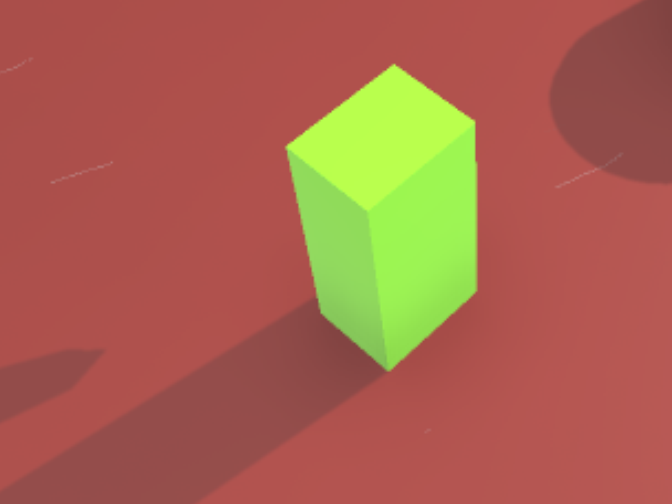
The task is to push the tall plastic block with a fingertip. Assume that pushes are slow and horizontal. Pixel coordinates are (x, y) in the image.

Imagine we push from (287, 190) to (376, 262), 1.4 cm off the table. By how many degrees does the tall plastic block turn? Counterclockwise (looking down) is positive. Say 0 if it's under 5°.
0

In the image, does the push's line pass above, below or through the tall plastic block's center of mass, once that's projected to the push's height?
Through it

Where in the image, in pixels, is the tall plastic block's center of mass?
(391, 226)

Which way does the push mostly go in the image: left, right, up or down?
right
